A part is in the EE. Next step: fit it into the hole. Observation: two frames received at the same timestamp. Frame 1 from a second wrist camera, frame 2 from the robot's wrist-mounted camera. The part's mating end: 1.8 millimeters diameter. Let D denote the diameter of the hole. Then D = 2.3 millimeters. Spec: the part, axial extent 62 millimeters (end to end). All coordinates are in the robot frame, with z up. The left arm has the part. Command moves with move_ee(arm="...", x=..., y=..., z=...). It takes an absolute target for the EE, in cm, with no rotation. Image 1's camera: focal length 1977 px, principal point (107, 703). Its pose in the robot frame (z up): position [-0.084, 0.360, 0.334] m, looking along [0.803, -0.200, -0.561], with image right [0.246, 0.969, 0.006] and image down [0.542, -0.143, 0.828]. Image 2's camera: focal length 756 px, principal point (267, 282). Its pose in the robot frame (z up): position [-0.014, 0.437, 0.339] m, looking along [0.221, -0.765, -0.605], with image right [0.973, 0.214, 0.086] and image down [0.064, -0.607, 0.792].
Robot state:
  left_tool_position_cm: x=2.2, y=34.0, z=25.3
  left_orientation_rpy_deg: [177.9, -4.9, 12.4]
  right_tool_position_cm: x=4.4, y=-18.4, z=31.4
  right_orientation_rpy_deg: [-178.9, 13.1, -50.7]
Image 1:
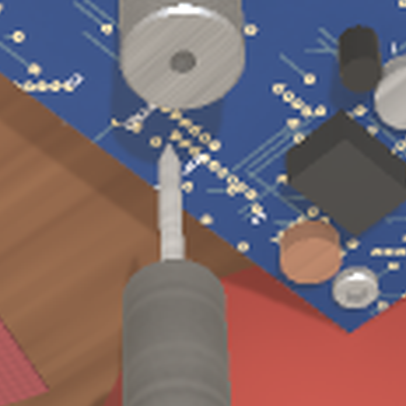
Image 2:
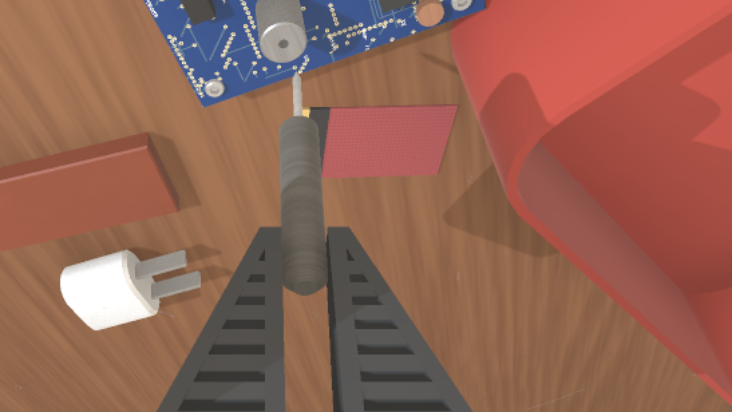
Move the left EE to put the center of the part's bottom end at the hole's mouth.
move_ee(arm="left", x=1.9, y=34.2, z=24.6)
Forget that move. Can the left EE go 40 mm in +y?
move_ee(arm="left", x=2.2, y=38.0, z=25.3)
